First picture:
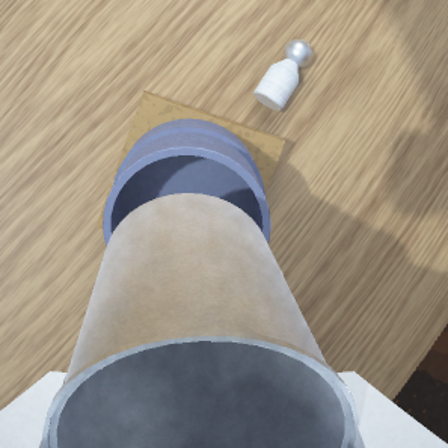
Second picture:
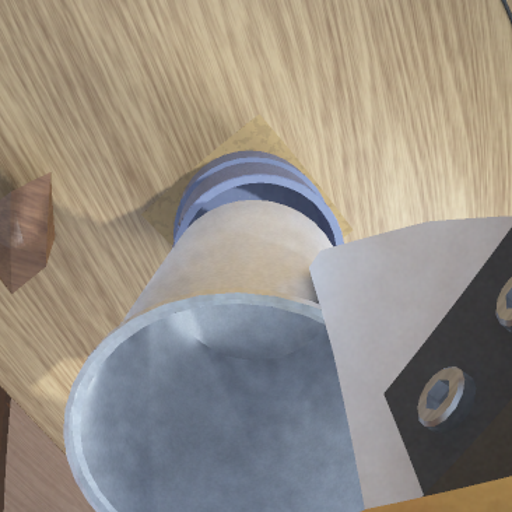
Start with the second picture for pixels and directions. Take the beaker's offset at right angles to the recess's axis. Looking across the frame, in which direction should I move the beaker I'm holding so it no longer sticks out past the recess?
To the right.
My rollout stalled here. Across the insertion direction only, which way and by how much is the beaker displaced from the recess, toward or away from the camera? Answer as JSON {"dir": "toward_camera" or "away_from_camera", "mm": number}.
{"dir": "toward_camera", "mm": 2.2}
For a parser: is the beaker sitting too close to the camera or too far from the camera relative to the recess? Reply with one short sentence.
It is too close to the camera.
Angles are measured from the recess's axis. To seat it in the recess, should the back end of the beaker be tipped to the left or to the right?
right
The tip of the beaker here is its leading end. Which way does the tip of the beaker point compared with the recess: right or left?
Right
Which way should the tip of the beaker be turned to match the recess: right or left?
Left
